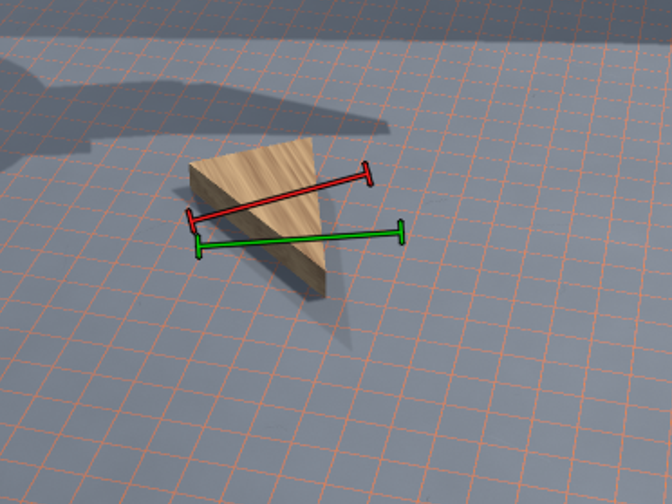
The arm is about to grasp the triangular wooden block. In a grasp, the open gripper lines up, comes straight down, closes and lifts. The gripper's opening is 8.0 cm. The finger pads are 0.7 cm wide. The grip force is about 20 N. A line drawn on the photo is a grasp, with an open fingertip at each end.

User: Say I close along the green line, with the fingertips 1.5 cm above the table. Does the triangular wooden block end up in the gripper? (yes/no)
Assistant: no
